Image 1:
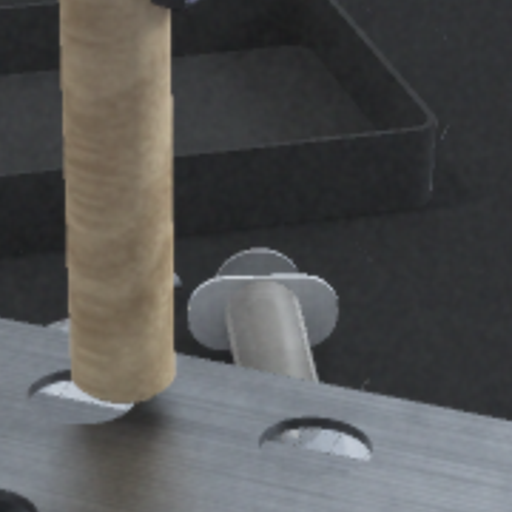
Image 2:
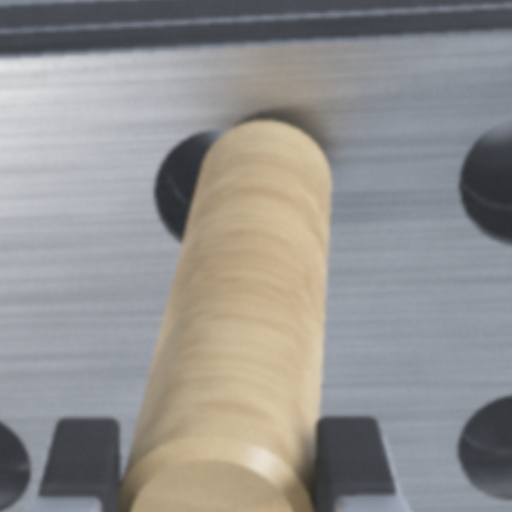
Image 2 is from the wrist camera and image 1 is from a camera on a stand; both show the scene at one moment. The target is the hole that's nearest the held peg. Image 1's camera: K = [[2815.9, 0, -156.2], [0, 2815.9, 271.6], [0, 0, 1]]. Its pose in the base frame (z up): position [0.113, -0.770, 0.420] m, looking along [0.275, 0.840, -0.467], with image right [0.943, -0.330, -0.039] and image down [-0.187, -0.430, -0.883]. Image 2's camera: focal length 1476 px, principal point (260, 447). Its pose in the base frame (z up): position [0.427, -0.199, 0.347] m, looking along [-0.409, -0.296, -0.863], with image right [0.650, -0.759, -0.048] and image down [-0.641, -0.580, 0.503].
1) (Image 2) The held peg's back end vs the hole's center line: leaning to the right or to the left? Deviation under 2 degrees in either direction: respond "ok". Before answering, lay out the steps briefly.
Leading end at (266, 180)
50 mm back along its center line: (247, 302)
If it were straight, that would be at (251, 292)
The difference has a component of 2.6 px to the left
At about 6.49 px/mm, that's 2.6 / 6.49 = 0.4 mm
Its back end leans asin(0.4 / 50) = 0° that way
So: ok

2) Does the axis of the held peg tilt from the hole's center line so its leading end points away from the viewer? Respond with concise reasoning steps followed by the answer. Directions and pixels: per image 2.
If it were straight, the held peg would be seen about 20° from end-on
It's seen about 22° from end-on
Its back end leans 22 - 20 = 2° away from the viewer, so its leading end points toward the viewer
So: no

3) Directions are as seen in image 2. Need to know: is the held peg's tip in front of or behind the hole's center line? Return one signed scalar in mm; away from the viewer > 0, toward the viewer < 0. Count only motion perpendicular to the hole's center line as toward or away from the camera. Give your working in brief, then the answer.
Image 2: leading end at (266, 180), hole at (221, 195)
Image 1: leading end at (122, 381), hole at (81, 396)
Let g be the gap along the axis, d the offset away from image 2's camera, and s the offset to the right in image 2
s ≈ 7.7 mm
In image 2 it looks -4.3 mm out along the axis: 0.36 g + 0.93 d - 0.04 s = -4.3
In image 1 it looks 3.6 mm out along the axis: 0.86 g - 0.42 d - 0.29 s = 3.6
Solving: g = 3.9 mm, d = -5.8 mm
So: -5.8
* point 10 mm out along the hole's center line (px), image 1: (81, 358)
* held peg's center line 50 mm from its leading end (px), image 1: (118, 190)
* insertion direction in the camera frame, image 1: [0.04, 0.88, 0.47]
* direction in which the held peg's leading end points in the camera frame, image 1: [0.07, 0.87, 0.49]
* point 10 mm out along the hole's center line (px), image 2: (217, 214)
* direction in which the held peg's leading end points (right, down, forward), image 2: [0.06, -0.53, 0.85]
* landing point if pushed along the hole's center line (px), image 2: (267, 172)
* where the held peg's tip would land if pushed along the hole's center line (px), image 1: (122, 395)

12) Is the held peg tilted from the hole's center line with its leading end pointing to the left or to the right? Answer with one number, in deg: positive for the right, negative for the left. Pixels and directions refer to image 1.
+1
